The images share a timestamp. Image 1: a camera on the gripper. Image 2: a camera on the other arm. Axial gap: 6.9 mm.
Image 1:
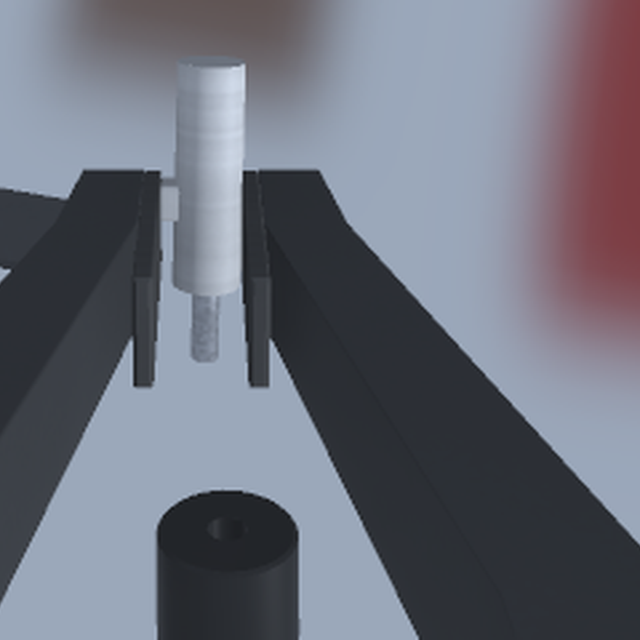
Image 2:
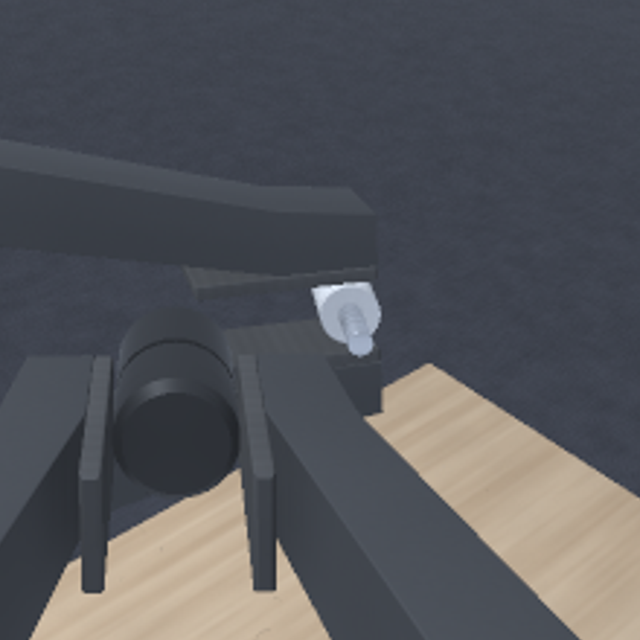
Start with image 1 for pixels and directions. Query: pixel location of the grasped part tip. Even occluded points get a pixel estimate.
[204, 357]

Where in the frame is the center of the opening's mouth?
[227, 528]

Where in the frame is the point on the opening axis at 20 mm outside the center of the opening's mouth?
[225, 349]

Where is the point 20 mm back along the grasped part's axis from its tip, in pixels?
[208, 210]

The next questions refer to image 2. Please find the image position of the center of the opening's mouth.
[175, 359]

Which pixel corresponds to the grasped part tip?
[360, 344]

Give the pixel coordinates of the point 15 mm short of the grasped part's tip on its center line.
[345, 301]

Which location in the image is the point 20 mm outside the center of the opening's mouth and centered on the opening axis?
[174, 304]

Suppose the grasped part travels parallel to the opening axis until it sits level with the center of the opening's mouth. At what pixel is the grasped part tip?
[368, 365]

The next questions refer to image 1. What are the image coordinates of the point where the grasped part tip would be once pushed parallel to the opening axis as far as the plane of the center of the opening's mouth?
[204, 407]

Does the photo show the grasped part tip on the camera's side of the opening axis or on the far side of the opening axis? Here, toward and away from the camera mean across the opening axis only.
Far side

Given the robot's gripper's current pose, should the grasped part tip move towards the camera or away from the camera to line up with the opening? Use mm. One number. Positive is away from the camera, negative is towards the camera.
-27.3

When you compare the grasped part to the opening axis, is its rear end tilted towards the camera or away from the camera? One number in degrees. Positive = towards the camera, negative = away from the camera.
0

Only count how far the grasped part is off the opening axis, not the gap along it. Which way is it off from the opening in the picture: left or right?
Left

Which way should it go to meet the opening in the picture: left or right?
Right

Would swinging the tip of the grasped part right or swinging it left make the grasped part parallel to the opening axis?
Right
